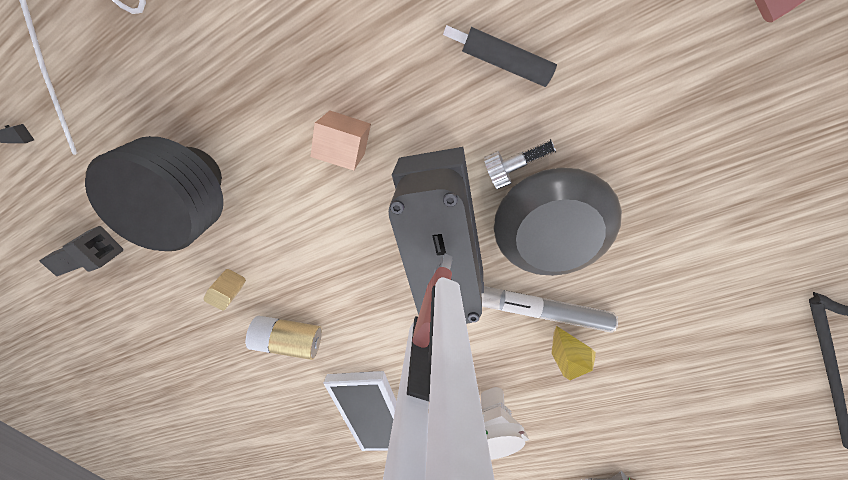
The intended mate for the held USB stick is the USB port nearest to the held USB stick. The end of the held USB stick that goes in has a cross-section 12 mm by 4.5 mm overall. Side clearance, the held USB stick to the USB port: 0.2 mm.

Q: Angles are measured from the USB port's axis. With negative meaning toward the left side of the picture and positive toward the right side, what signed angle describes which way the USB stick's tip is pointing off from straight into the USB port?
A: +5.4°

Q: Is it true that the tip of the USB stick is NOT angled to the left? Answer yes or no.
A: yes

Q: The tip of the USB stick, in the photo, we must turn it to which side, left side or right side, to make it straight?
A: left

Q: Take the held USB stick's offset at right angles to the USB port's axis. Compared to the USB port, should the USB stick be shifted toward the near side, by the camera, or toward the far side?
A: Toward the near side, 6.0 mm.

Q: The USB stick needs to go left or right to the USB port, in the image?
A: Left

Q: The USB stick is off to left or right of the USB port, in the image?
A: Right

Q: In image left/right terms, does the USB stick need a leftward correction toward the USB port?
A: Yes

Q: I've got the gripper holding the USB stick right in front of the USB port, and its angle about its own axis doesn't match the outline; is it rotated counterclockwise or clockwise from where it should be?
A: It's rotated 35.6° clockwise from where it should be.

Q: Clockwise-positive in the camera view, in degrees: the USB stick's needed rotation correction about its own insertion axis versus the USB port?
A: -35.6°
